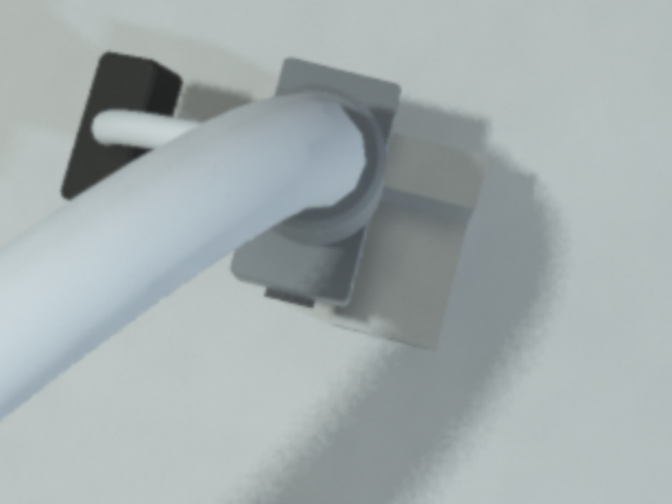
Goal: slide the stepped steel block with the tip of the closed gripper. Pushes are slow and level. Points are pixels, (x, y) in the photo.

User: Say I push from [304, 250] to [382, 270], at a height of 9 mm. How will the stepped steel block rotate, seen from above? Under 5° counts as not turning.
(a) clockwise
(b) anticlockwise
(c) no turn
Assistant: b
